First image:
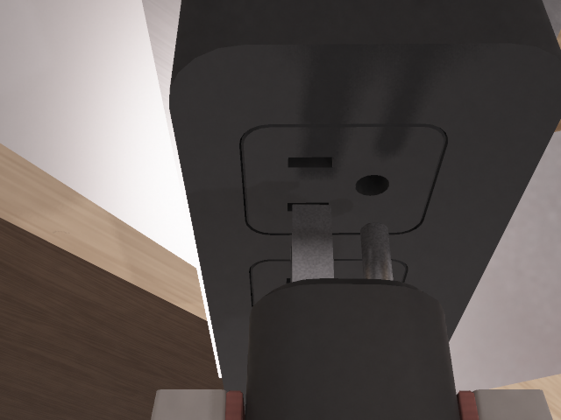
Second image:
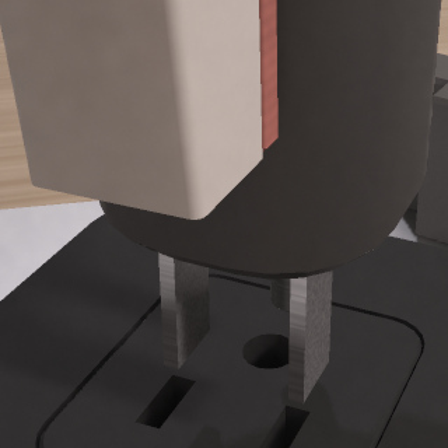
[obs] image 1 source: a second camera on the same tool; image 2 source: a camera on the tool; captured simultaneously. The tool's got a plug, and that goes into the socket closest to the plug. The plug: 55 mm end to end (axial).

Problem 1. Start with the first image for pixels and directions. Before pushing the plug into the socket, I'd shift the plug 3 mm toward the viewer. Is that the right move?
Yes. It's already straight, so go ahead.
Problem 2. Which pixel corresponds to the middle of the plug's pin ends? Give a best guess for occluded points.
x=339, y=227
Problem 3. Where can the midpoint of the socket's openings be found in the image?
x=338, y=185
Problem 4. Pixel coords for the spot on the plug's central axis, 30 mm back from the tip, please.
x=347, y=398
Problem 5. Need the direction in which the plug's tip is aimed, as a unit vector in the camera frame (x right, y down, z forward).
[0.02, -0.82, 0.58]
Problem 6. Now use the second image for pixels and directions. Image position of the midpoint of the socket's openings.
x=246, y=384
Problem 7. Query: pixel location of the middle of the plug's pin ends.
x=270, y=334
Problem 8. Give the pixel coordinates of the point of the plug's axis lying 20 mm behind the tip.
x=271, y=161
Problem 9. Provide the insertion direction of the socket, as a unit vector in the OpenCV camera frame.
[-0.08, 0.90, 0.44]
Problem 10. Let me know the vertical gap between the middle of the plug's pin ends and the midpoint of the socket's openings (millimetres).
7 mm
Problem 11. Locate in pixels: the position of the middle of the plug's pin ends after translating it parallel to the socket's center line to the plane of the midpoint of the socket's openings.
x=269, y=390
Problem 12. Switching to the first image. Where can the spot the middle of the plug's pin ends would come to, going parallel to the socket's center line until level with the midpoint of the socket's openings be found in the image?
x=337, y=194
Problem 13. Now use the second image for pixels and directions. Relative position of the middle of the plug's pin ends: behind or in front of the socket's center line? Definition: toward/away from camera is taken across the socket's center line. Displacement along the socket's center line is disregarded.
in front
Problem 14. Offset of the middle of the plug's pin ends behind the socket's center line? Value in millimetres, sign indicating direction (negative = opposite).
-1
